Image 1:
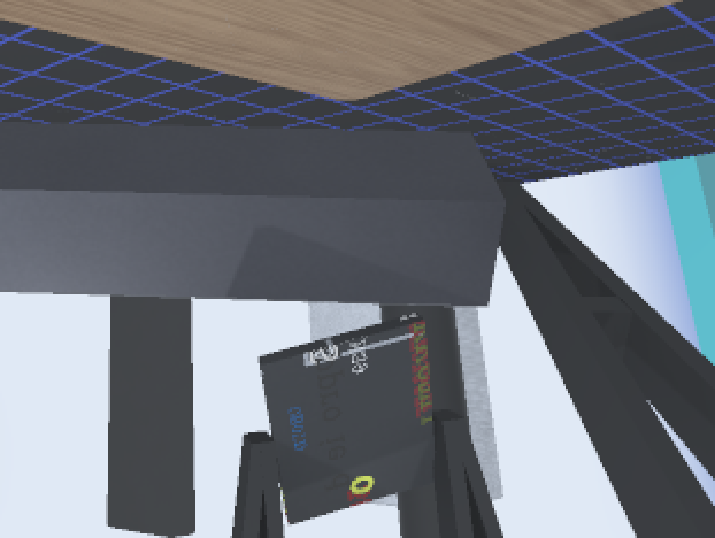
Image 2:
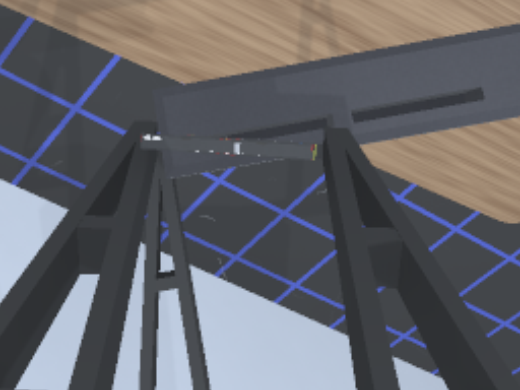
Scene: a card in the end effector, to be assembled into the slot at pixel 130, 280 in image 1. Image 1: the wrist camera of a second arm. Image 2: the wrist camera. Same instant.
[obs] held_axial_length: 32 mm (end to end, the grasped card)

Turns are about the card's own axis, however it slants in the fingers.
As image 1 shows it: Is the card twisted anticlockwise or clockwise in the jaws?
Anticlockwise
